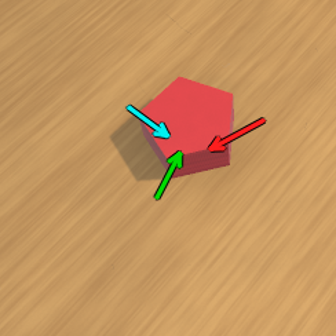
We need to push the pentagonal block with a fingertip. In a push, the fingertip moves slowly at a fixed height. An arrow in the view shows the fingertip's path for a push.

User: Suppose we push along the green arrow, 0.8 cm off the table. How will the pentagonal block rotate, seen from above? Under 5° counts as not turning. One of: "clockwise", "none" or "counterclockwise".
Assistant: none
